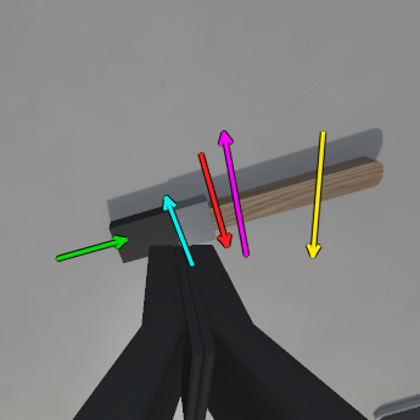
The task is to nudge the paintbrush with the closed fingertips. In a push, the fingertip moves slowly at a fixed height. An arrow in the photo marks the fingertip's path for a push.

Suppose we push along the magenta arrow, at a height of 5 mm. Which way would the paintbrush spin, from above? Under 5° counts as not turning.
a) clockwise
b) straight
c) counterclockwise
c
